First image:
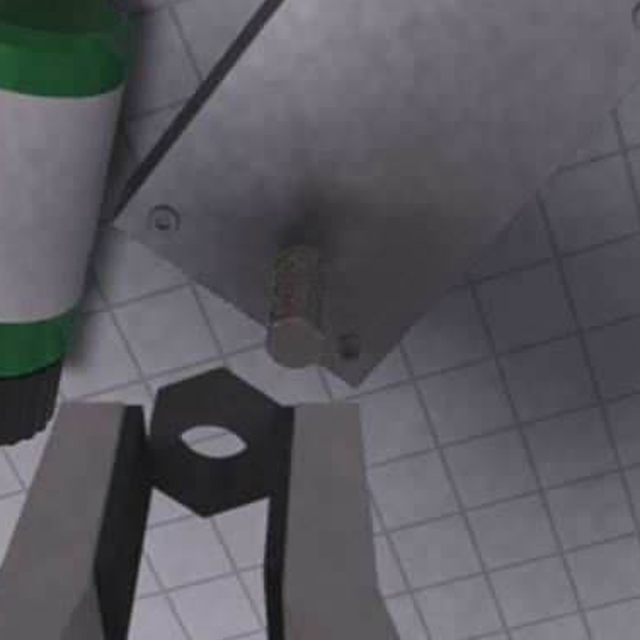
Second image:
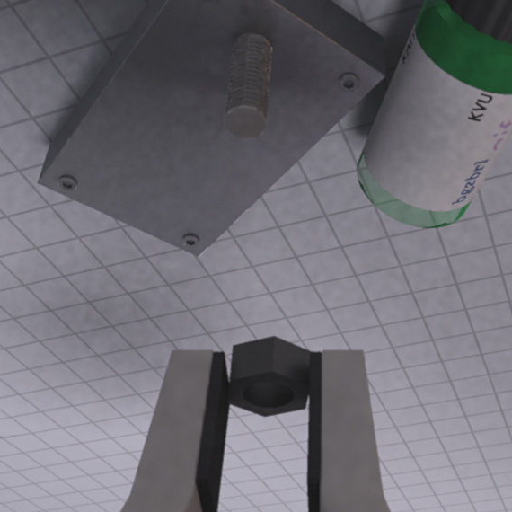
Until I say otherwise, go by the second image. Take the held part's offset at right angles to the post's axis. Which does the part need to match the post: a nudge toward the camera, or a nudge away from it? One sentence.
It needs a nudge toward the camera.
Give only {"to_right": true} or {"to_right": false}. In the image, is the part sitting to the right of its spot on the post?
{"to_right": true}
